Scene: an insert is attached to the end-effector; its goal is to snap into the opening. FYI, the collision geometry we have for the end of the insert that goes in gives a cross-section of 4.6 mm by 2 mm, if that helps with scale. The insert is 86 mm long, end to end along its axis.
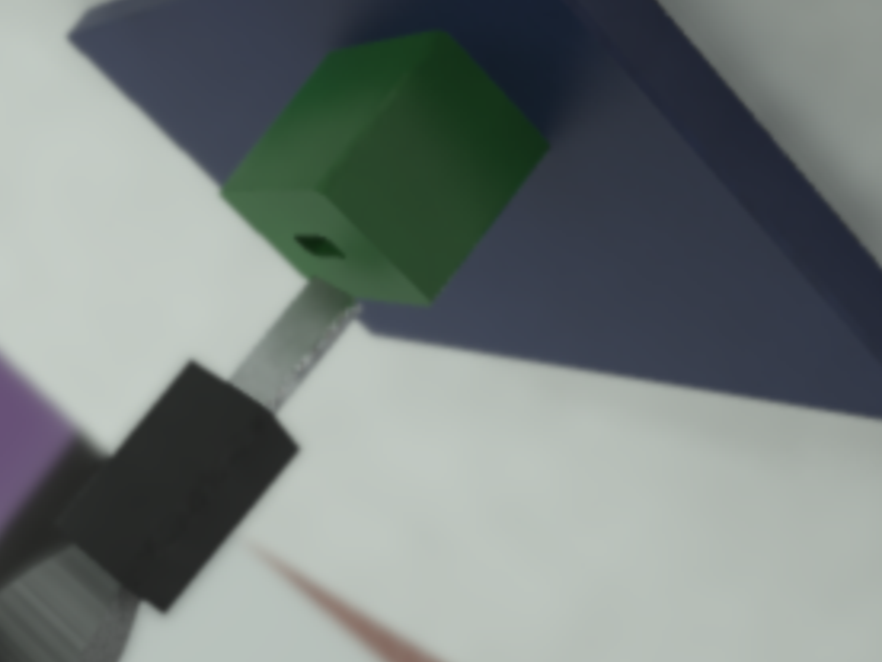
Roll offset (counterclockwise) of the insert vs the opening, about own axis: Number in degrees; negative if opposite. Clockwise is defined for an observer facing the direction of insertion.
-31

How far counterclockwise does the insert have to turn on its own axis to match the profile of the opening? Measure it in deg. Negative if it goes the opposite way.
31

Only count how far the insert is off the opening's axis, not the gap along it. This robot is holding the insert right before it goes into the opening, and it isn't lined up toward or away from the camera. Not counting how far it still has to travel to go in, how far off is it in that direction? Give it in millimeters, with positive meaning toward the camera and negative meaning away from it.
-2 mm

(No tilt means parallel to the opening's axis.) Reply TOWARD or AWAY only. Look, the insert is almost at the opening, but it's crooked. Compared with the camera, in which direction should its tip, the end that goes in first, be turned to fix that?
AWAY

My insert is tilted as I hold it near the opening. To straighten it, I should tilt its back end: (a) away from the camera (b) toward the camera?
b

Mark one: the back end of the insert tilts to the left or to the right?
left
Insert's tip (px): (337, 291)
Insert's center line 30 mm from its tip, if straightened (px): (95, 606)
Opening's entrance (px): (318, 246)
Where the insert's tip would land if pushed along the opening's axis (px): (349, 276)

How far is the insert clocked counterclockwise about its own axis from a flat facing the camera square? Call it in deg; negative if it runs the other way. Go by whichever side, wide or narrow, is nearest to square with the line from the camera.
31
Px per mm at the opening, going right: 13.5
